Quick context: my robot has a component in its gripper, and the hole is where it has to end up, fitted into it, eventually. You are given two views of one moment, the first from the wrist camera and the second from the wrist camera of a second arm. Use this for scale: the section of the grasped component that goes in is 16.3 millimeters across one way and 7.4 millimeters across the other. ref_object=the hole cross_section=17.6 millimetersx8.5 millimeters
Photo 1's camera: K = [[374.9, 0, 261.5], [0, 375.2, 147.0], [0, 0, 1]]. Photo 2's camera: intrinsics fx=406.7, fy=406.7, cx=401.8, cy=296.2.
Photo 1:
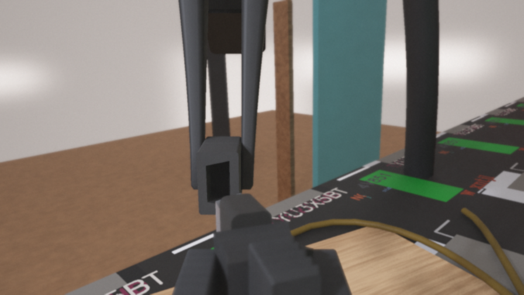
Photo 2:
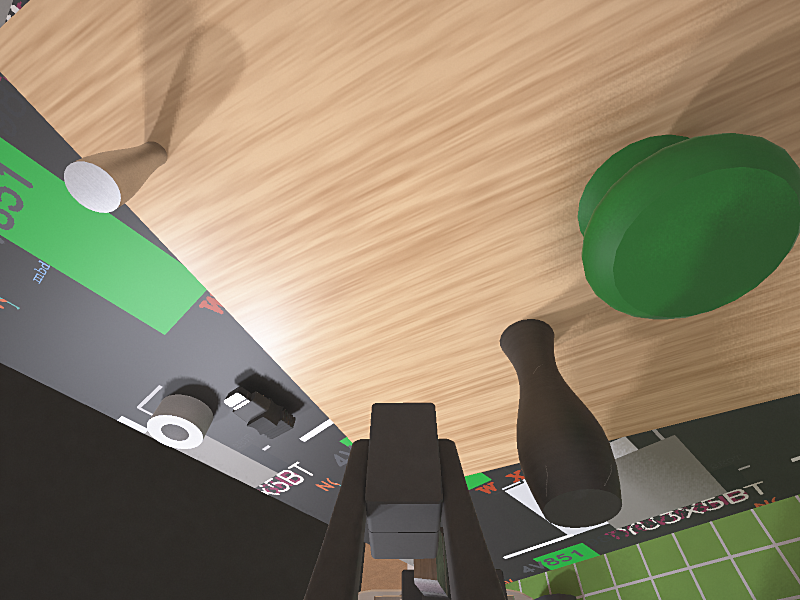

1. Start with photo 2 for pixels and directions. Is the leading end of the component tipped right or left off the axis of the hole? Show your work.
Leading end at (424, 553)
20 mm back along its center line: (443, 580)
If it were straight, that would be at (422, 581)
The difference has a component of 20.4 px right
At about 3.19 px/mm, that's 20.4 / 3.19 = 6.4 mm
Its tail end leans asin(6.4 / 20) = 19° that way, so its leading end points left
Final answer: left

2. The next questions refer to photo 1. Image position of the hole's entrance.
(218, 184)

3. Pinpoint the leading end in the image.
(227, 218)

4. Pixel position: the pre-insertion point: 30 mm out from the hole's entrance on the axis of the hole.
(206, 221)

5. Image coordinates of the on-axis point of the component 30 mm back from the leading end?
(259, 275)

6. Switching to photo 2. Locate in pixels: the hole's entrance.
(404, 504)

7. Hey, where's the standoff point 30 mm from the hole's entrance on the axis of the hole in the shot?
(404, 557)

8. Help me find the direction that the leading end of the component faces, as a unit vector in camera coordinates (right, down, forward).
[-0.32, -0.77, -0.55]

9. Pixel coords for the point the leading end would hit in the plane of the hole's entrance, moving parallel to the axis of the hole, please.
(427, 503)

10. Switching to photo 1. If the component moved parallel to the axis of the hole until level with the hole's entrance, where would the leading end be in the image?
(234, 184)
